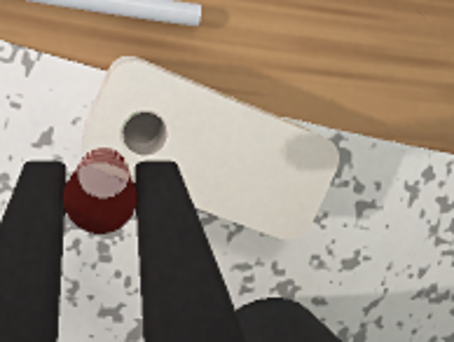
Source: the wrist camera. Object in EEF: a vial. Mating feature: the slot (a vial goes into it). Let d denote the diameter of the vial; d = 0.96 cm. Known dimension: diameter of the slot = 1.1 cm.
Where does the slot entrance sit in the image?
[145, 134]

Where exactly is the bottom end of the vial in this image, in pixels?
[103, 172]

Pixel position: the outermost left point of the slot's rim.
[123, 134]

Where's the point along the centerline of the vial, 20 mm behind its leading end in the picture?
[102, 182]

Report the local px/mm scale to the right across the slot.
4.0

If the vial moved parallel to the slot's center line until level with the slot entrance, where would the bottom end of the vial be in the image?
[103, 135]

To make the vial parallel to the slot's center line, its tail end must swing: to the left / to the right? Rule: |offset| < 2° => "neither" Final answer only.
neither

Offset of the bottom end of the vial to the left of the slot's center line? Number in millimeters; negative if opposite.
10.5

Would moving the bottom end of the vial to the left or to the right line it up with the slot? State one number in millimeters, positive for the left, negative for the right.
-10.5

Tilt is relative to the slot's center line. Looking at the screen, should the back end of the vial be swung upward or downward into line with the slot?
downward

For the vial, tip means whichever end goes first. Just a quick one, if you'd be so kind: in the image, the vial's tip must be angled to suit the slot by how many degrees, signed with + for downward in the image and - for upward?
-8°
